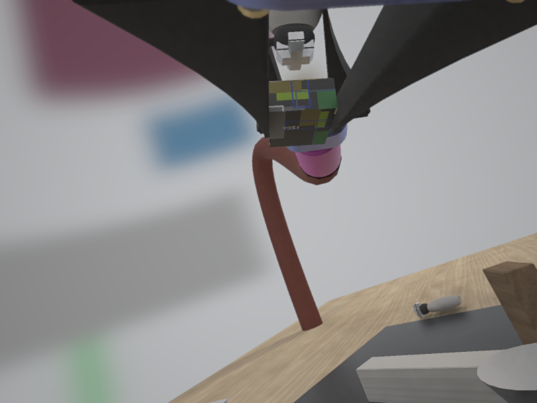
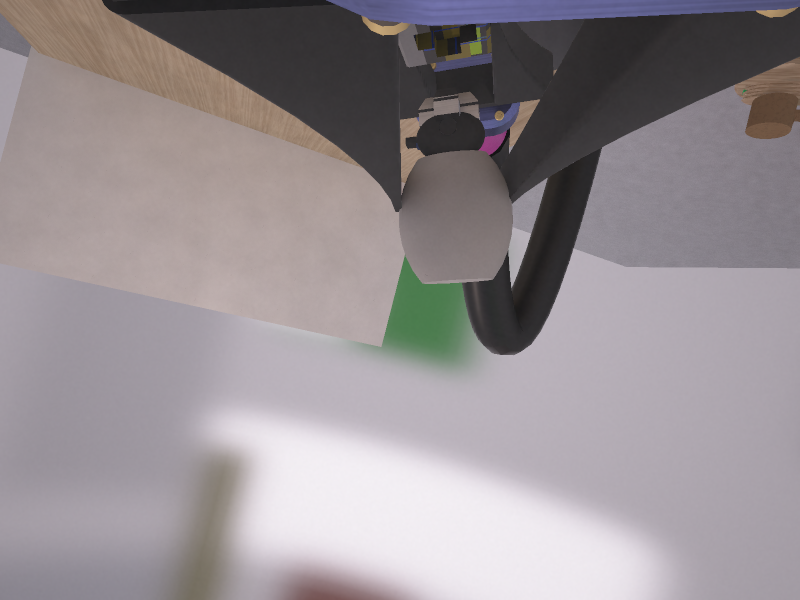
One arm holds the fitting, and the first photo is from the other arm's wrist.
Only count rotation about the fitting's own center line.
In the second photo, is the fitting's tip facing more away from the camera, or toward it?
away
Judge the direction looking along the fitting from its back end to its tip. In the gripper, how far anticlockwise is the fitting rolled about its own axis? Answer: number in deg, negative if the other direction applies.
+12
